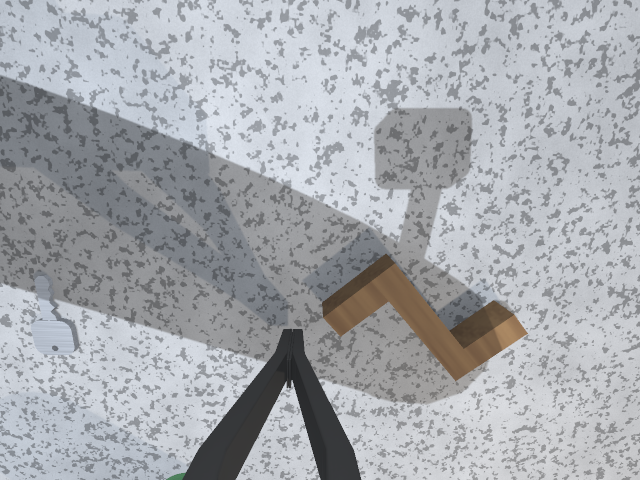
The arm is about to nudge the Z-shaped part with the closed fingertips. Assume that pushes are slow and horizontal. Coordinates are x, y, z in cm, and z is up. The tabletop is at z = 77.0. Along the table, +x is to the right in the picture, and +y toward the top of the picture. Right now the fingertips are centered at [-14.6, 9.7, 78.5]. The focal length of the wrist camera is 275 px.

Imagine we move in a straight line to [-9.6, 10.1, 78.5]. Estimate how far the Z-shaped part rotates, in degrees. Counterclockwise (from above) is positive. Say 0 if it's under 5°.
0

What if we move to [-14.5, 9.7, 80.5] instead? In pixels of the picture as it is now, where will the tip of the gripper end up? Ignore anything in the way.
[291, 364]

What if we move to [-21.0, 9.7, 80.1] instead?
[171, 361]

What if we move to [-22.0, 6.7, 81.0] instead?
[151, 421]
